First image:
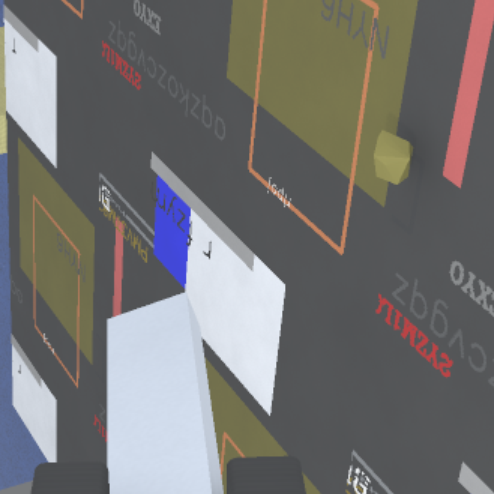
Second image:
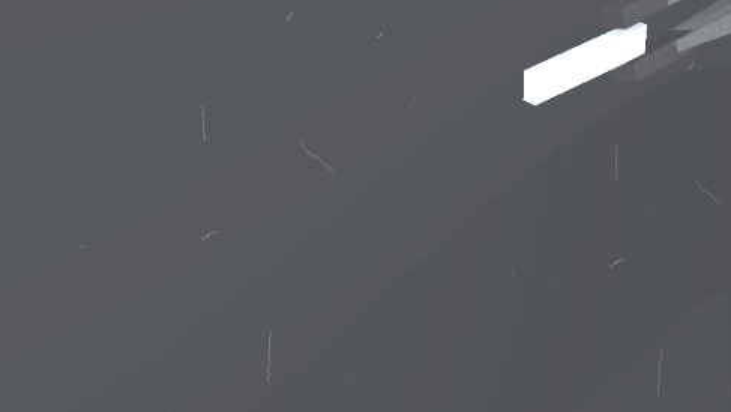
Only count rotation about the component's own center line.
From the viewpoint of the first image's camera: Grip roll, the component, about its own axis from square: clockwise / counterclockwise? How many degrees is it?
Counterclockwise, 18°
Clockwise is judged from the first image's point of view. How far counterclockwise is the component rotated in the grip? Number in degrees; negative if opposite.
18
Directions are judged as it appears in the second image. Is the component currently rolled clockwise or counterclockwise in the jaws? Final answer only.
Clockwise
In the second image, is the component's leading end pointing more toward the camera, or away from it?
Toward
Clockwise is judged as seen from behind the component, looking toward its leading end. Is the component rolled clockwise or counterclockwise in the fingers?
Counterclockwise
